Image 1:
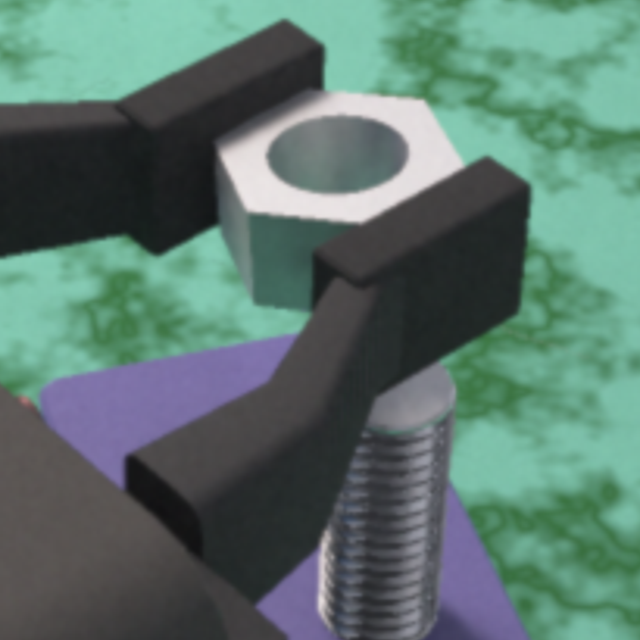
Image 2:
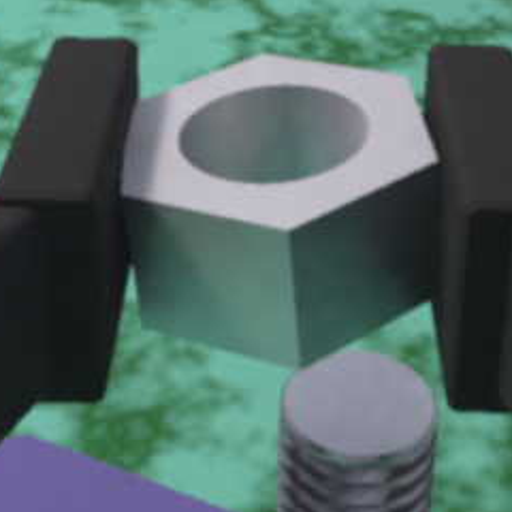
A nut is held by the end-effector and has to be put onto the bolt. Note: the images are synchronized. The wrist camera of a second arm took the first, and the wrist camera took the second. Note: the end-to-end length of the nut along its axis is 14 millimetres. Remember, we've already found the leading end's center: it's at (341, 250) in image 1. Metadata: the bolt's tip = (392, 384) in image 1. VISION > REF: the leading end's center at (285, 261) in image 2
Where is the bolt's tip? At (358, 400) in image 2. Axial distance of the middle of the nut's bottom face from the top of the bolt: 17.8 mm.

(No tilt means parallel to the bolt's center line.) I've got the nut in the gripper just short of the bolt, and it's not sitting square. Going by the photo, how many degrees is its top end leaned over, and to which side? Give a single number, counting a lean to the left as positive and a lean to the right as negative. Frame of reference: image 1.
4.0°
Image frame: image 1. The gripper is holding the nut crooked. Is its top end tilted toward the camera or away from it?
away
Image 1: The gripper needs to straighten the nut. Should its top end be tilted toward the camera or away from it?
toward
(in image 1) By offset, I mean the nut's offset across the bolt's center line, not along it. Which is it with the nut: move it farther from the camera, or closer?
Move it closer to the camera, 3.6 mm.
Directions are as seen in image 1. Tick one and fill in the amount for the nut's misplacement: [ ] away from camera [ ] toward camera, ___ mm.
Away from camera, 3.6 mm
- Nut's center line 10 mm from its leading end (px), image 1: (338, 179)
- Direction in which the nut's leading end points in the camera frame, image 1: [0.06, 0.77, 0.63]
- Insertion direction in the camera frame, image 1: [-0.01, 0.73, 0.68]
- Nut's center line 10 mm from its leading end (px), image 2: (276, 166)
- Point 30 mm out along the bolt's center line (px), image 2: (372, 131)
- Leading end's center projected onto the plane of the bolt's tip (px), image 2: (282, 416)
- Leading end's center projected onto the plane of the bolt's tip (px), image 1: (336, 361)
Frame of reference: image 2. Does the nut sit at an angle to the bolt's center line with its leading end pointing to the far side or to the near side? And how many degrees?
Far side, 0.6°
